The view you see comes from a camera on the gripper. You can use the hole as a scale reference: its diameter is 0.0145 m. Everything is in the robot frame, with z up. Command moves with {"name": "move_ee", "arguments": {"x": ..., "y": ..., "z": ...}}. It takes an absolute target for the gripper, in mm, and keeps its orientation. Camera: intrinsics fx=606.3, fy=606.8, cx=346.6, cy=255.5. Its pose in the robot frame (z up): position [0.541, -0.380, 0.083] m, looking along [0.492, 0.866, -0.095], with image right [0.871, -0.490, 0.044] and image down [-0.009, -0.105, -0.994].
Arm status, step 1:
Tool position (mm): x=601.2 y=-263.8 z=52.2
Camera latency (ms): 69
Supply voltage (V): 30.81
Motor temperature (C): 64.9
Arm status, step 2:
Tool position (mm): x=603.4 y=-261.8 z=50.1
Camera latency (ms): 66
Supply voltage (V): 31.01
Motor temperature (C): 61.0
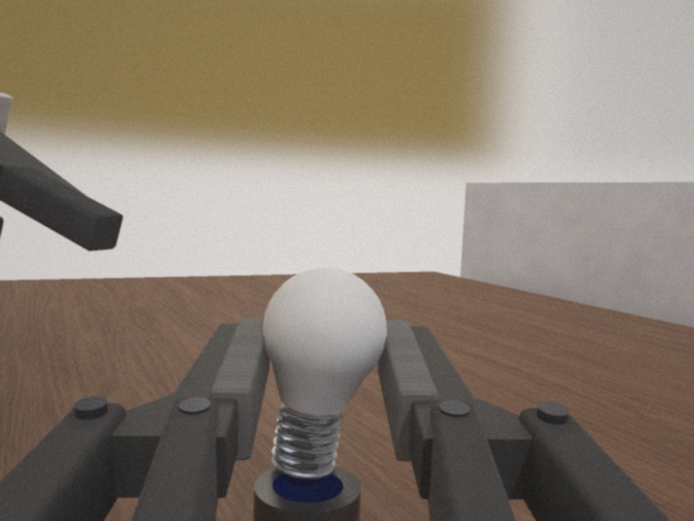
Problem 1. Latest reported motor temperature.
61.0 C
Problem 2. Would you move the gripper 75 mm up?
{"name": "move_ee", "arguments": {"x": 603.4, "y": -261.8, "z": 125.1}}
